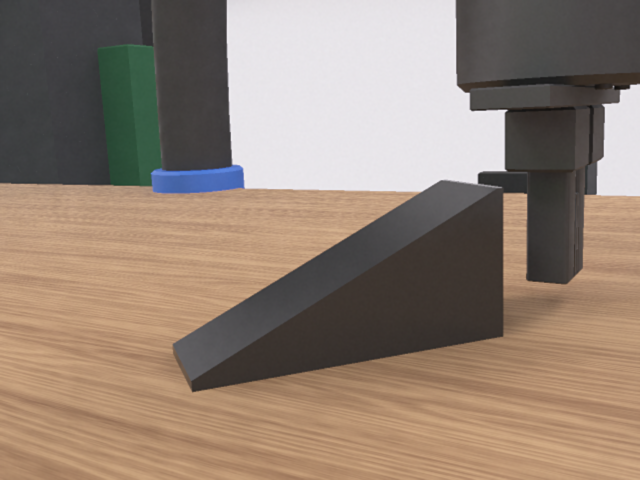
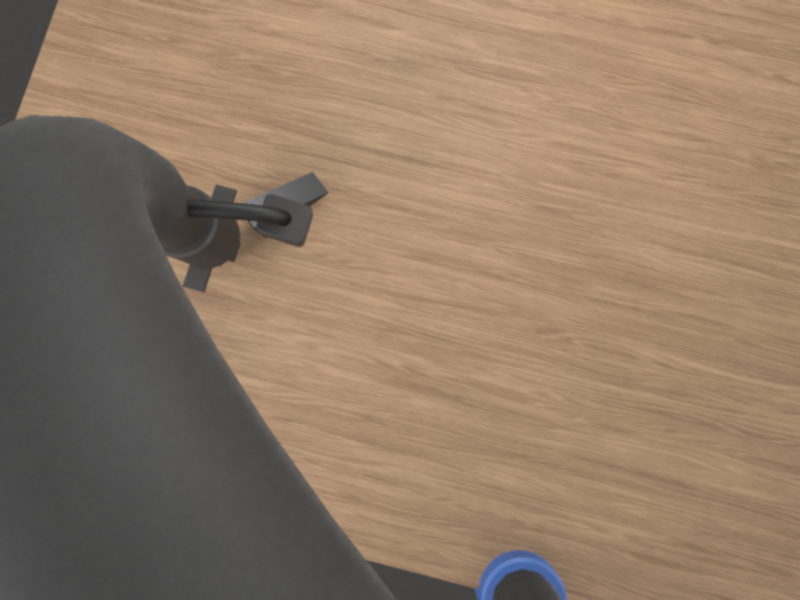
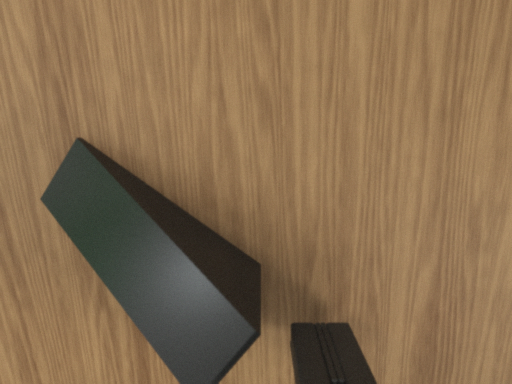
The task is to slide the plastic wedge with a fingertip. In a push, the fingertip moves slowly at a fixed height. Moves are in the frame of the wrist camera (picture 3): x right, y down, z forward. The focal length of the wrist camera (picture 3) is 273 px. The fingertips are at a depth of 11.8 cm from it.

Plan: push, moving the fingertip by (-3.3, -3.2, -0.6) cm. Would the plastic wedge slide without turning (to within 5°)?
No

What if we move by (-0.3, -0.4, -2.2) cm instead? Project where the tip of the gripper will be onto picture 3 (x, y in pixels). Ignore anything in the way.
(324, 357)
